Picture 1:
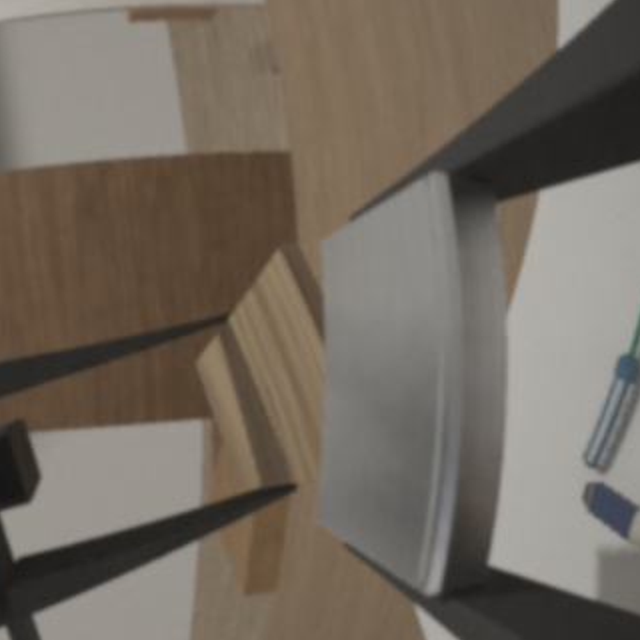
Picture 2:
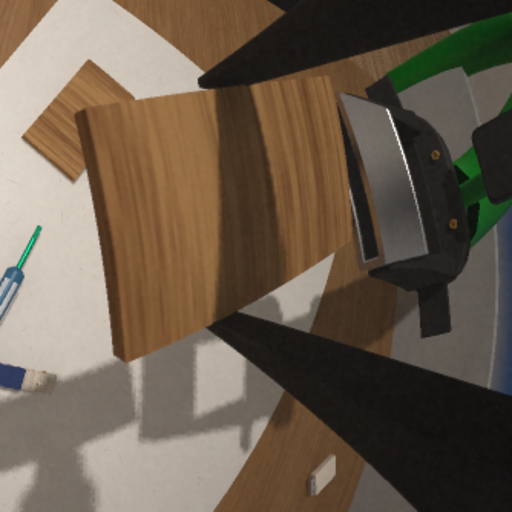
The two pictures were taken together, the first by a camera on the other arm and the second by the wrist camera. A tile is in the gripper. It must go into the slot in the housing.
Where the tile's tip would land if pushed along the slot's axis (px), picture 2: (348, 160)
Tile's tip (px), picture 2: (339, 158)
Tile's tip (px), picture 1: (336, 351)
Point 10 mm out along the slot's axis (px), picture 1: (329, 381)
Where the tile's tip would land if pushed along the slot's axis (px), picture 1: (349, 349)
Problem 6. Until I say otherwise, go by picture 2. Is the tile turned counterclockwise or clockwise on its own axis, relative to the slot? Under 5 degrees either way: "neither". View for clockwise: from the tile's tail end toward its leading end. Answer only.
Clockwise
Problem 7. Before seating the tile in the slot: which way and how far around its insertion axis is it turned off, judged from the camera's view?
clockwise 19°
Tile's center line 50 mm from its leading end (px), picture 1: (264, 398)
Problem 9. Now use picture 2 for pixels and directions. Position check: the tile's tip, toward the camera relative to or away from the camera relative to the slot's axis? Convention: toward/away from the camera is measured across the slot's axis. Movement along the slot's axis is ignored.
Away
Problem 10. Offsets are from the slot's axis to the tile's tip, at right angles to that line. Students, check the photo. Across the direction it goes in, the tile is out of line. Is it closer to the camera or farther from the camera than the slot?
Farther
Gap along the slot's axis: 6.3 mm
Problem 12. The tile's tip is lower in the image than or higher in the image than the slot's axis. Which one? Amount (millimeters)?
Higher, 5.7 mm
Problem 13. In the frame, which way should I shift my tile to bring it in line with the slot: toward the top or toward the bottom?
bottom
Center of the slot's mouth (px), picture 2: (353, 178)
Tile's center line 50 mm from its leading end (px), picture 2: (256, 191)
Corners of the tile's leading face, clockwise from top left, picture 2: (317, 79), (329, 75), (352, 239), (340, 238)
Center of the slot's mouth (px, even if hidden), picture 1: (349, 381)
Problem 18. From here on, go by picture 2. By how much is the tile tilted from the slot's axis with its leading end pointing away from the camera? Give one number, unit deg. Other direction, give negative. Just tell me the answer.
7
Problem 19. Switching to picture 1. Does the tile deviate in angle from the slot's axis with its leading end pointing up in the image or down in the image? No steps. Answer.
Up
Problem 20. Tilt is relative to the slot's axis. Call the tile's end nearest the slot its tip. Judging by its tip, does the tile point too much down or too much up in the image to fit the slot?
up
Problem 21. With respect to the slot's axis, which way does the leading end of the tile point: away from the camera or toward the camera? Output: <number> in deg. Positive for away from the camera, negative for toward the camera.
1
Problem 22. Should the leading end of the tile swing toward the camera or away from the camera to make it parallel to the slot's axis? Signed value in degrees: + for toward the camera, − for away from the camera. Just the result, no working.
1
